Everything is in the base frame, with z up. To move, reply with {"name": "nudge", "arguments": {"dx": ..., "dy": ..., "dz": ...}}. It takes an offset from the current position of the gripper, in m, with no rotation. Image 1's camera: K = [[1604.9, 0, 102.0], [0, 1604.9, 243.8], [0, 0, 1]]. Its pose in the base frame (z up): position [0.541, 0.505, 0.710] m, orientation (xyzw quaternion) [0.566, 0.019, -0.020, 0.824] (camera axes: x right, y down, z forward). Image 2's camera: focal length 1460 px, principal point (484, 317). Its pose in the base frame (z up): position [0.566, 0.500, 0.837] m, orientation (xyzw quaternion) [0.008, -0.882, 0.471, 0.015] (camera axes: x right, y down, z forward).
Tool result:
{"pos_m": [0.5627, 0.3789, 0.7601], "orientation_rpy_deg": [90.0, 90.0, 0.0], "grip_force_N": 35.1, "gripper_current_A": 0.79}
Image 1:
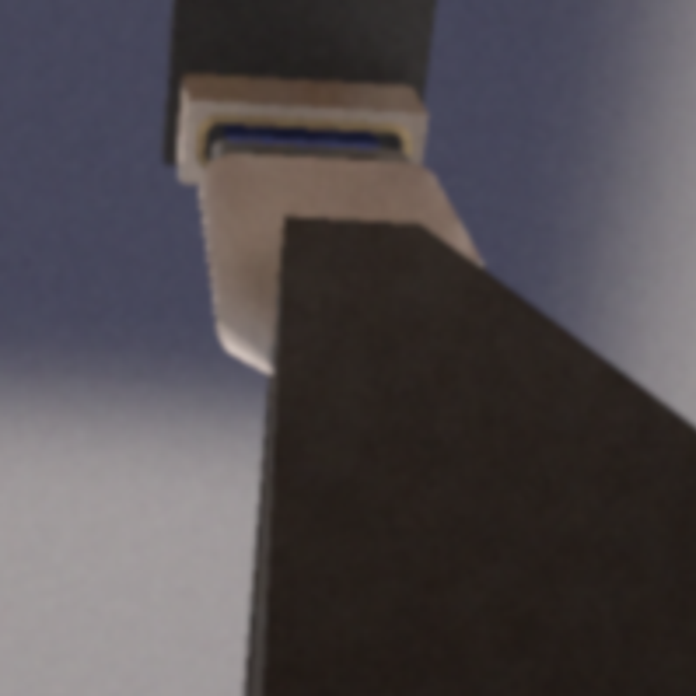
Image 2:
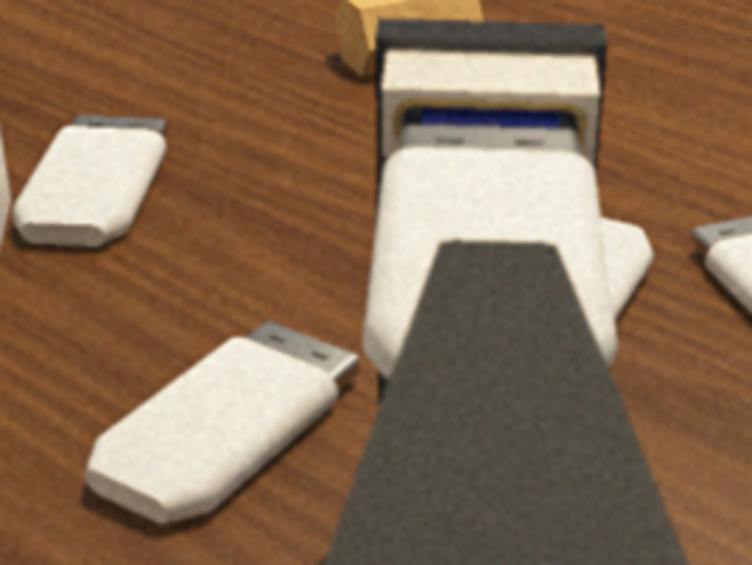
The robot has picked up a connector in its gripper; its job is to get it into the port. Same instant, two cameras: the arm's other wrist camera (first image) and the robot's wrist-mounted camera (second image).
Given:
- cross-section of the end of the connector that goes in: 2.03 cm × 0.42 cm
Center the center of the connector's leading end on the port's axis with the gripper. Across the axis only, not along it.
{"name": "nudge", "arguments": {"dx": -0.0001, "dy": 0.0000, "dz": -0.0001}}
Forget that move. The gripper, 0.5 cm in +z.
{"name": "nudge", "arguments": {"dx": 0.0000, "dy": 0.0000, "dz": 0.0050}}
